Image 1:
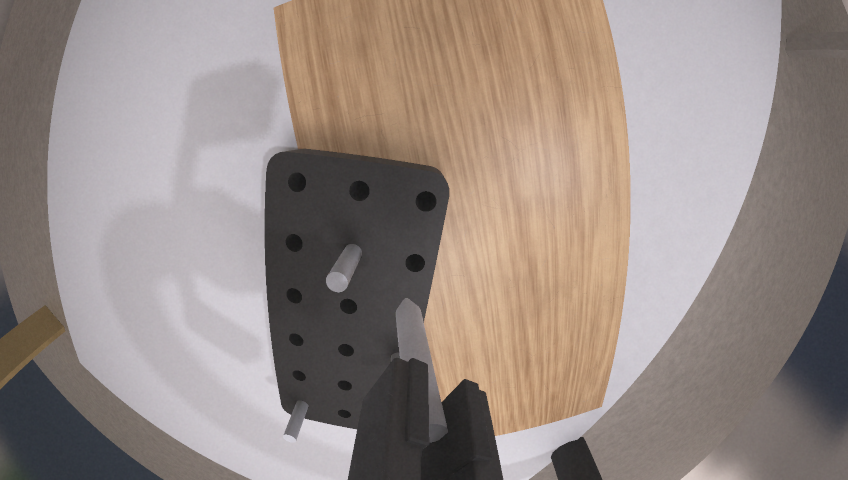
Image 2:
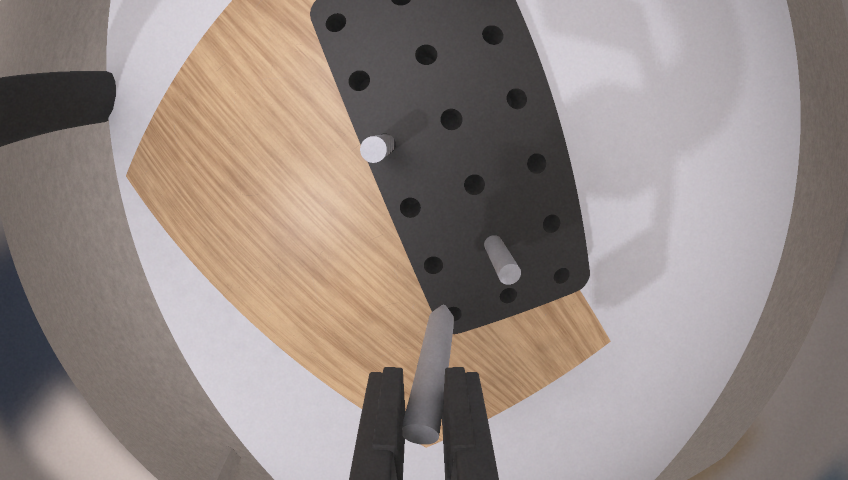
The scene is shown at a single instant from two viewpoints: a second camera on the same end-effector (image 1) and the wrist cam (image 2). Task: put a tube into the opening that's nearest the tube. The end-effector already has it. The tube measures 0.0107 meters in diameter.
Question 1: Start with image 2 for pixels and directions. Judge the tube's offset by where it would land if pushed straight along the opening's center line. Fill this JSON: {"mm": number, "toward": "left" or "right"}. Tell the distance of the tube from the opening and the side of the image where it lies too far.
{"mm": 3, "toward": "right"}

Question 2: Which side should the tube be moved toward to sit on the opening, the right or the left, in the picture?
left

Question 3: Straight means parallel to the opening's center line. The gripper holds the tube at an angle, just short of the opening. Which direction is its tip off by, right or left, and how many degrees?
Right, 8 degrees
